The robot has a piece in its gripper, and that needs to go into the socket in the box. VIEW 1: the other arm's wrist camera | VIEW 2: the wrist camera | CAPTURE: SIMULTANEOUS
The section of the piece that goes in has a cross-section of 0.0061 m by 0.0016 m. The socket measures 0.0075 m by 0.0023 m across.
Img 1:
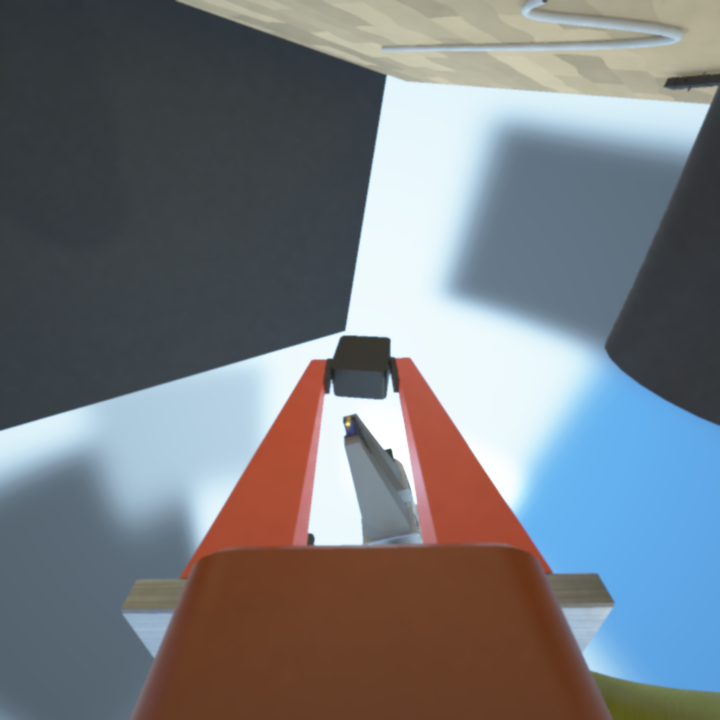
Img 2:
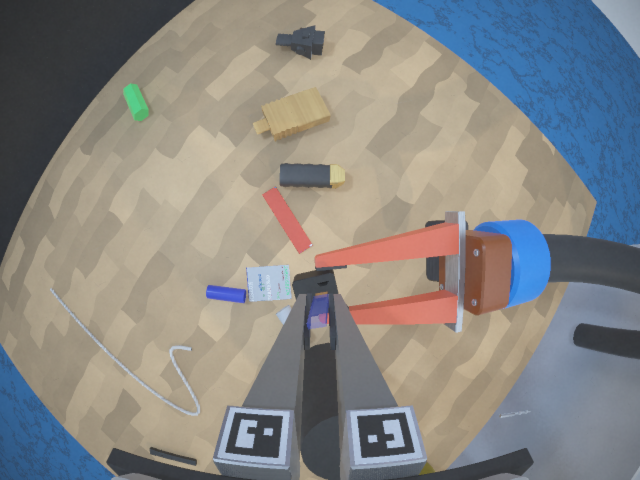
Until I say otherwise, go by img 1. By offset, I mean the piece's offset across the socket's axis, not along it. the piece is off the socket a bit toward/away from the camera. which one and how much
away, 1.2 mm
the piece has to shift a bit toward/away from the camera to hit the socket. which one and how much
toward, 1.2 mm
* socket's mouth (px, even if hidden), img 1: (347,386)
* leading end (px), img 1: (348,419)
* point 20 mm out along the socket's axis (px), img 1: (350,417)
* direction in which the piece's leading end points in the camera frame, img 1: [-0.06, -0.74, -0.67]
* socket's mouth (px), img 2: (323,283)
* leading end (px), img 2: (321,293)
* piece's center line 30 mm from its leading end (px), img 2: (317,317)
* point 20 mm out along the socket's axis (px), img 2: (324,294)
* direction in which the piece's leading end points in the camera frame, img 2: [0.06, -0.15, 0.99]
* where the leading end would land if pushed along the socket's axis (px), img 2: (321,282)
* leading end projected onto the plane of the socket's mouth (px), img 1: (344,385)
